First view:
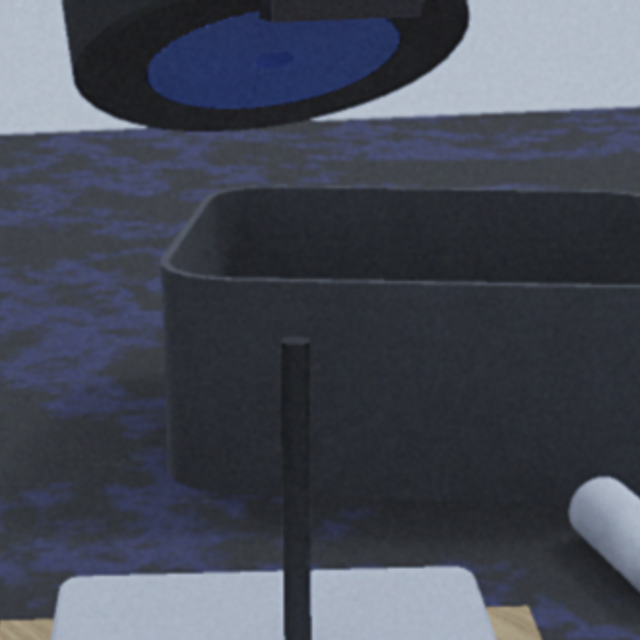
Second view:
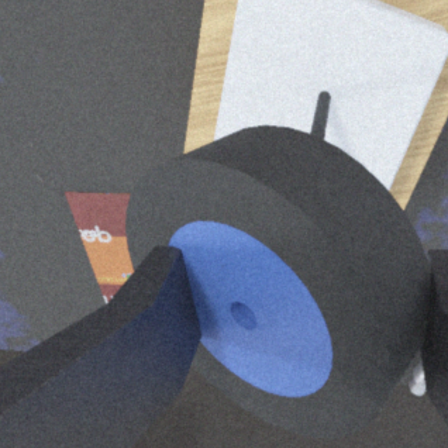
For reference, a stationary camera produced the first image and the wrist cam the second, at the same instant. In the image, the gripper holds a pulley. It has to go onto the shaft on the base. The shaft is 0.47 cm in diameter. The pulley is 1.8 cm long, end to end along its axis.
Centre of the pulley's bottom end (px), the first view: (273, 60)
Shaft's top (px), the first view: (295, 340)
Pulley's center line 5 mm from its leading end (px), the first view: (268, 27)
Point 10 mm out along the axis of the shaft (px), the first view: (295, 276)
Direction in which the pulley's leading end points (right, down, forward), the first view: [0.16, 0.98, -0.11]
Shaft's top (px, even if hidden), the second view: (312, 160)
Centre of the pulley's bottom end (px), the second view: (303, 264)
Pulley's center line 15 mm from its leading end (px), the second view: (255, 305)
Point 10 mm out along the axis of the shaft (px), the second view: (309, 176)
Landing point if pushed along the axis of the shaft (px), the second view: (317, 172)
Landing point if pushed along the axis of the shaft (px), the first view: (276, 344)
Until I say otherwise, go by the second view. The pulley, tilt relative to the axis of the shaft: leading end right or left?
Right
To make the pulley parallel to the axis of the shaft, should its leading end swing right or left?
Left
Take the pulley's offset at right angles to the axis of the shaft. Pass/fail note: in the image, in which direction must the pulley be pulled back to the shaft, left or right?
Left
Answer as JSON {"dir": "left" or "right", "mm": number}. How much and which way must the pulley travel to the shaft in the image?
{"dir": "left", "mm": 1.9}
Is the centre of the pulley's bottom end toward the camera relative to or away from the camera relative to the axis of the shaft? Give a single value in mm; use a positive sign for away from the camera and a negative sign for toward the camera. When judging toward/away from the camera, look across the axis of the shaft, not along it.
3.3
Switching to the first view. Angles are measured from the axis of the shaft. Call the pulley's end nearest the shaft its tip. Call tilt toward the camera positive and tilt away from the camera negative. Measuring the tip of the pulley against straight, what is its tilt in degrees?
+28.3°
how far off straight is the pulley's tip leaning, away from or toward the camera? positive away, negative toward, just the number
-28.3°
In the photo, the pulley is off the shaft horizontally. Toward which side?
The left side
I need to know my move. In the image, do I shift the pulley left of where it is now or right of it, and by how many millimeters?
Right of it, 2.9 mm
